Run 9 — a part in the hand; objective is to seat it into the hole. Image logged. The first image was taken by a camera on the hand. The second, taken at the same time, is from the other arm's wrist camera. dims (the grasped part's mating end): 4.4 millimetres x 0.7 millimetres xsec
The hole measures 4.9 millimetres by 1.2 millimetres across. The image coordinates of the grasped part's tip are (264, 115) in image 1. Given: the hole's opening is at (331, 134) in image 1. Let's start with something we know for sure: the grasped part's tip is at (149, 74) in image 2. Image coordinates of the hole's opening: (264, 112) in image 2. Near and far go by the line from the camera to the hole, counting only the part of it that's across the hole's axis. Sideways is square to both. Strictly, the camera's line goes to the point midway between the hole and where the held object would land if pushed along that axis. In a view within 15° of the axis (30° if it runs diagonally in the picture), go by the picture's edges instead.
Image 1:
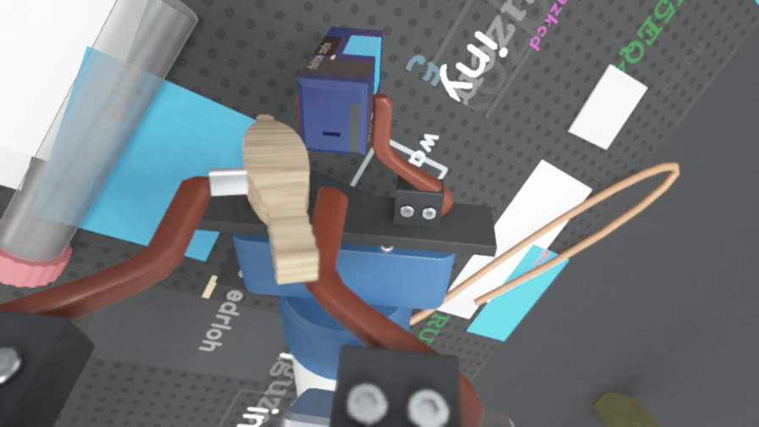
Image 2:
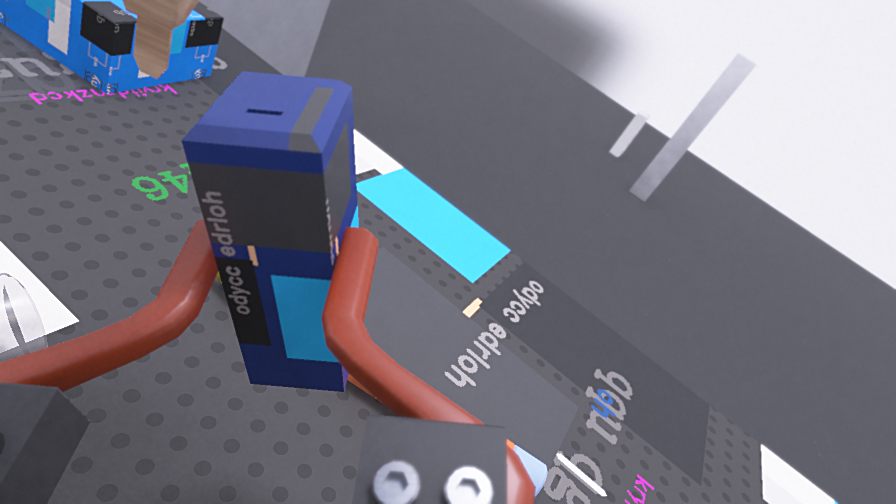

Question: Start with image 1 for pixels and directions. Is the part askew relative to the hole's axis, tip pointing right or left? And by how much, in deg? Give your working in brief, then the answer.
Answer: Tip at (264, 115)
50 mm back along its center line: (287, 223)
If it were straight, that would be at (183, 231)
The difference has a component of 89.4 px right
At about 5.84 px/mm, that's 89.4 / 5.84 = 15.3 mm
Its rear end leans asin(15.3 / 50) = 18° that way, so its tip points left
So: left, 18°
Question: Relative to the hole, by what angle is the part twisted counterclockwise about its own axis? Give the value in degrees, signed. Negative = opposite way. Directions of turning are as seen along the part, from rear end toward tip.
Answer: -4
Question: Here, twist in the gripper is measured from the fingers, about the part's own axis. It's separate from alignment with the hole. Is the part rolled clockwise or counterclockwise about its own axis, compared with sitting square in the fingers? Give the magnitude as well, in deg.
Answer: clockwise, 4°
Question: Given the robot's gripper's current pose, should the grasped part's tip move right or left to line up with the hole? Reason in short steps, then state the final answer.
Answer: Tip at (264, 115), hole at (331, 134)
Gap along the axis ≈ 1.7 mm
Pushed straight in, it lands at (266, 112)
Its miss has a component of 67.7 px left
Scale that way ≈ 3.81 px/mm
Offset = 67.7 / 3.81 = 17.8 mm
So: right
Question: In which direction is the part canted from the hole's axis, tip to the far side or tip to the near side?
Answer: far side
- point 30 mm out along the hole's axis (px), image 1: (308, 194)
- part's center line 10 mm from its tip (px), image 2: (156, 7)
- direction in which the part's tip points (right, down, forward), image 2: [-0.42, 0.69, 0.59]
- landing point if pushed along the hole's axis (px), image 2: (152, 86)
